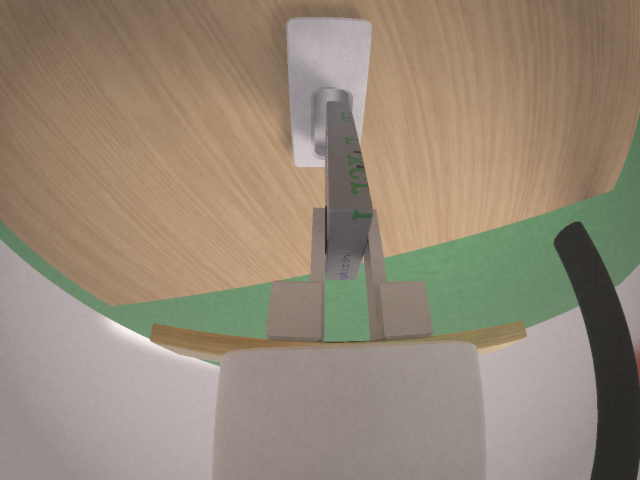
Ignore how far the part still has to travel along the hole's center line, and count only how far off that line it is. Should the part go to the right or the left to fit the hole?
It should go to the left.
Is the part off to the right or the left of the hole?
It's off to the right.
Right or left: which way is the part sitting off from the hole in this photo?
right
